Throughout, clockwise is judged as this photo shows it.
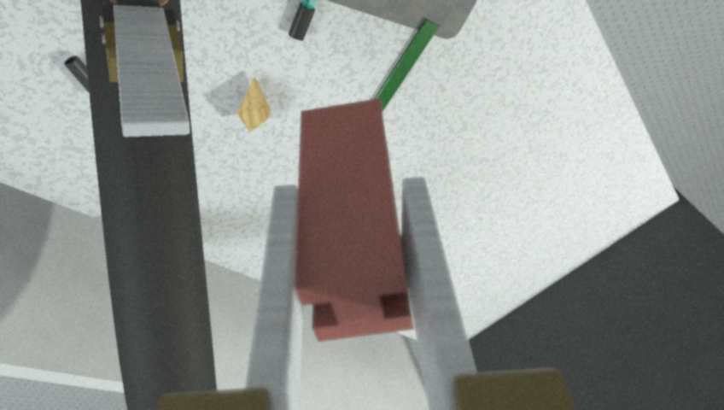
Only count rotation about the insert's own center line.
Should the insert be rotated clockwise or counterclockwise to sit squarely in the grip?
clockwise
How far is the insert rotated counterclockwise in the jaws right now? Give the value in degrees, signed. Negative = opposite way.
7
